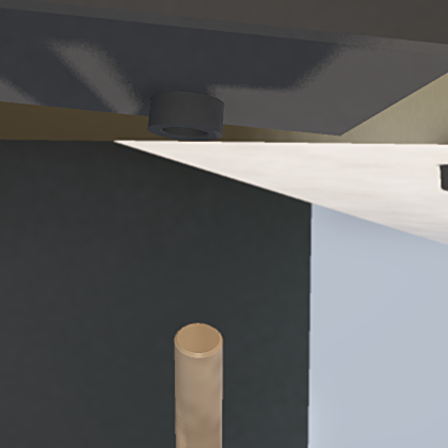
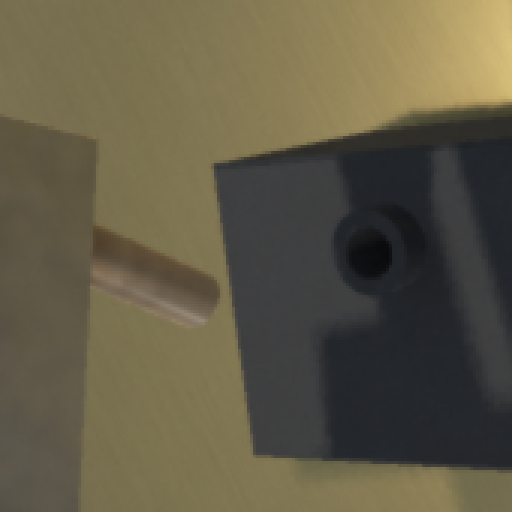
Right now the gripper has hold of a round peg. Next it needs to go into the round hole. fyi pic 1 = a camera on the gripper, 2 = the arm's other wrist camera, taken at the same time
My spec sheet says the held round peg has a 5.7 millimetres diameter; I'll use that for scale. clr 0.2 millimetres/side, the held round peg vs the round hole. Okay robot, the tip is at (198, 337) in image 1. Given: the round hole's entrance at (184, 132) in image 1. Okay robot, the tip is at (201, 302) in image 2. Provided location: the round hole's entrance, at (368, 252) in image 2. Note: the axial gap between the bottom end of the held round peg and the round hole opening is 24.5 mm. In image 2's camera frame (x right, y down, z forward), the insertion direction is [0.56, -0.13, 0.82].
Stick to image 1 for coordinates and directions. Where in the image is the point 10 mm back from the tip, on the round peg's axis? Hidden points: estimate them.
(198, 408)
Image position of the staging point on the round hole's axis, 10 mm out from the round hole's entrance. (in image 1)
(177, 209)
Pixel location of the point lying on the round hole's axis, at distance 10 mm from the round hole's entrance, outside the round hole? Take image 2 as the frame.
(316, 270)
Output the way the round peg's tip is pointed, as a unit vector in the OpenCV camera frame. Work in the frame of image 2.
[0.64, 0.38, 0.67]
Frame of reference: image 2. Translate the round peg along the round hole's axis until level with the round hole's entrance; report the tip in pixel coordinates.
(341, 256)
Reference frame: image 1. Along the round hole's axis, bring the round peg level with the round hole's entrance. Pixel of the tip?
(213, 135)
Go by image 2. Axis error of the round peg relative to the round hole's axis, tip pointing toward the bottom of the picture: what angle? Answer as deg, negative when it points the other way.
31
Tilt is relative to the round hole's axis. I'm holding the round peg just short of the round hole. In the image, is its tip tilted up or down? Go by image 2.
Down
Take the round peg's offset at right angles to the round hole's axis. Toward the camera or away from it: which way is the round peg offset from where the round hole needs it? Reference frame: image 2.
Away
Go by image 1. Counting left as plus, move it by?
3.9 mm
